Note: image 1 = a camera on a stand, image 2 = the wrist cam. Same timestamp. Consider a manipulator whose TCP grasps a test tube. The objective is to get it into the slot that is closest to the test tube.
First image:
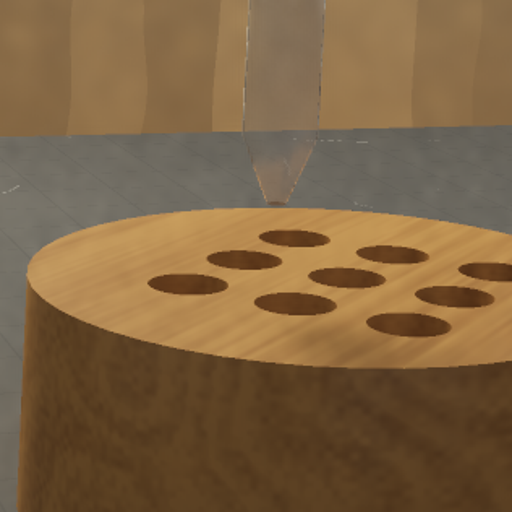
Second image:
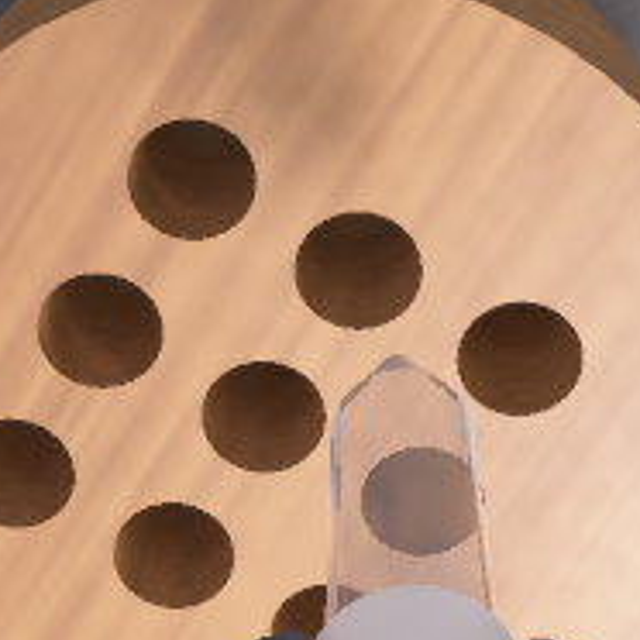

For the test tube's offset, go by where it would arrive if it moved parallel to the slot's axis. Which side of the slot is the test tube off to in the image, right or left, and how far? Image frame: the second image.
Right, 4 mm
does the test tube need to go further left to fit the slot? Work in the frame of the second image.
yes
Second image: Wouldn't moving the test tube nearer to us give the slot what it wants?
Yes
